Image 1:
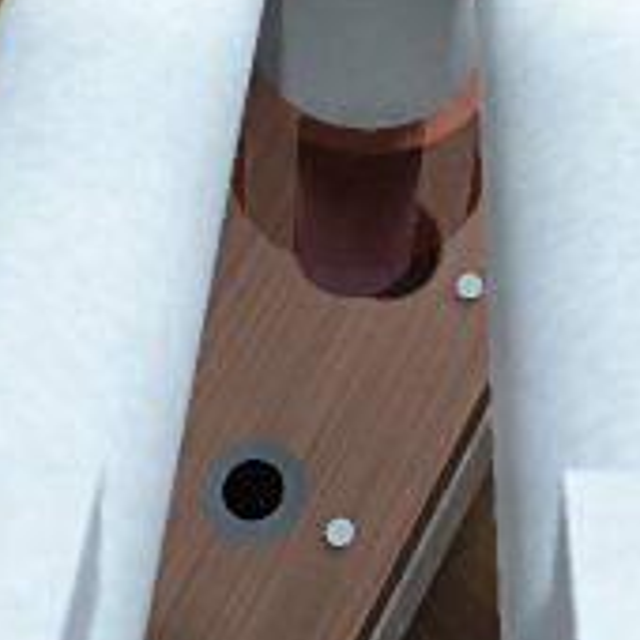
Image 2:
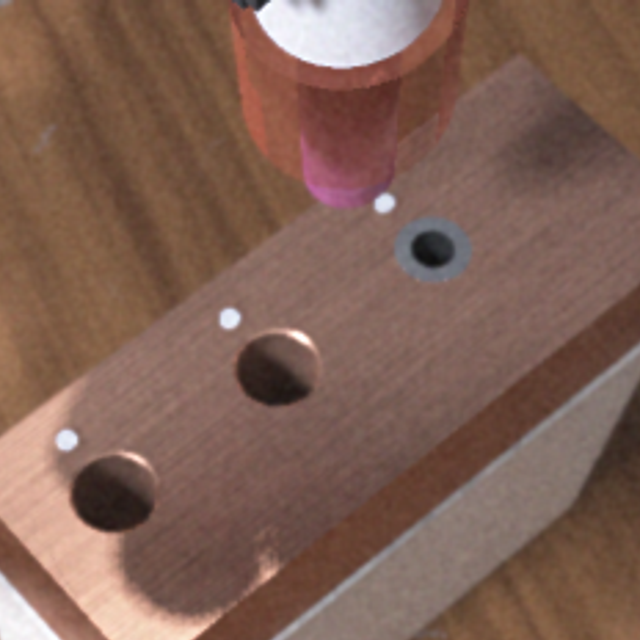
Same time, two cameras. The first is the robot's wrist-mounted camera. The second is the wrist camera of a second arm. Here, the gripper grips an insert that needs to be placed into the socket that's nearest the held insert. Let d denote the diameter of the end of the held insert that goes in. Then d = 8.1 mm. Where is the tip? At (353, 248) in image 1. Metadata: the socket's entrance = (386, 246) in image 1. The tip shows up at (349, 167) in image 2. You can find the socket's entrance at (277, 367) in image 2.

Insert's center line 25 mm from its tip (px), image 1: (366, 54)
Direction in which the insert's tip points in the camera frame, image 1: [-0.18, 0.58, 0.79]
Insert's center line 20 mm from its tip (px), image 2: (348, 36)
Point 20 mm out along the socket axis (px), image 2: (291, 246)
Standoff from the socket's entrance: 23.9 mm
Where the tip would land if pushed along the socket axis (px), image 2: (324, 321)
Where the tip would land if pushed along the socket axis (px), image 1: (353, 331)
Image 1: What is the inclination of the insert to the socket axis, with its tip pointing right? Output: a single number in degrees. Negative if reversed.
-1
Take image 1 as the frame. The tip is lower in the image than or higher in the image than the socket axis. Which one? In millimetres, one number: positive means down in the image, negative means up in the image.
6.9
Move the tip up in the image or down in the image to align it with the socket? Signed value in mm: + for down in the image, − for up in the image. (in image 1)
-6.9
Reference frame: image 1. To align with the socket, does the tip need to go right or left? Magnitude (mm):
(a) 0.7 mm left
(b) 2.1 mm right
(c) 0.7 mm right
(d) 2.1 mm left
b
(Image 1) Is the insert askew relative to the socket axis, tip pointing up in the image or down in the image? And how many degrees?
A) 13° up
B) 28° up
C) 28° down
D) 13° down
D
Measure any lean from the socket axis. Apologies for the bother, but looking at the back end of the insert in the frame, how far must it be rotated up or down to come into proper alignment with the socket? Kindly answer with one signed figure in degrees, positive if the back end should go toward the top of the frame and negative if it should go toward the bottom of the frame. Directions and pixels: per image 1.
-13°
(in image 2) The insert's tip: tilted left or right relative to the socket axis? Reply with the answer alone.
Right
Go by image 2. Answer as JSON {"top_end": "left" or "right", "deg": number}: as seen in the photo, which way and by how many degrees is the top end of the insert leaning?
{"top_end": "left", "deg": 5}
